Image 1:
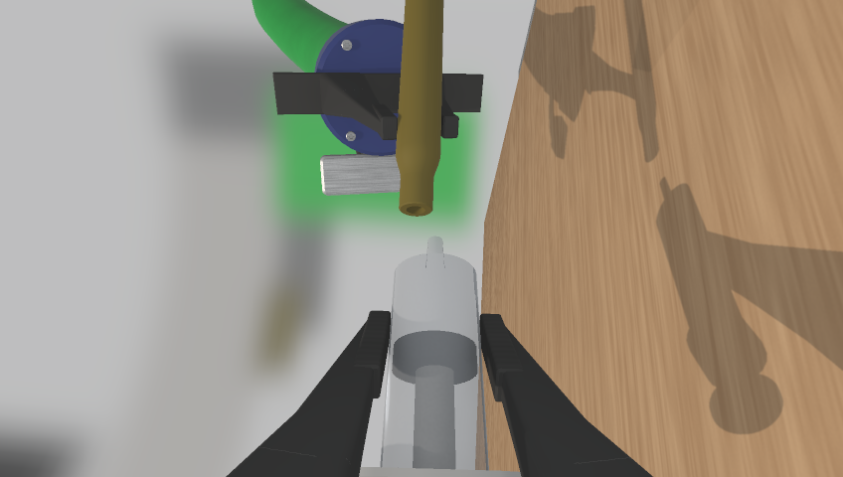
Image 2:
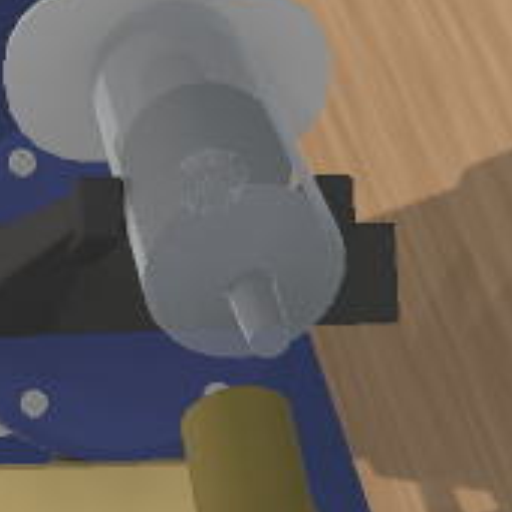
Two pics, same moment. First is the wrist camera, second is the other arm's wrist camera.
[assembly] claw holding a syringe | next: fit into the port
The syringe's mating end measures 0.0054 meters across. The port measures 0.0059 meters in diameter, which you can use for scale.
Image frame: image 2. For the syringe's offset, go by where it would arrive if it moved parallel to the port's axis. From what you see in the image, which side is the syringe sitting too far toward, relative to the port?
The right

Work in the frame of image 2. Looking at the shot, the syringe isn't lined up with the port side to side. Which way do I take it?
Left

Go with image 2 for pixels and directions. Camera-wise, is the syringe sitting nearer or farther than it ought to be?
farther

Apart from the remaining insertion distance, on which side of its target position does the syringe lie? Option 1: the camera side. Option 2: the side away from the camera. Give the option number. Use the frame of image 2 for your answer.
2

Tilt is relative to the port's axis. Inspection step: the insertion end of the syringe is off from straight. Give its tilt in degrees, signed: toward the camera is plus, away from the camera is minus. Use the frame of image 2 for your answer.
16.2°

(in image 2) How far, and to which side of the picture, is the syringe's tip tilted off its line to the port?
4.4° to the right

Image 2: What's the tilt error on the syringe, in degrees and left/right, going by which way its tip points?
4.4° right

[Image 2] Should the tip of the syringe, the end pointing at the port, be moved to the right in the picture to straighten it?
No
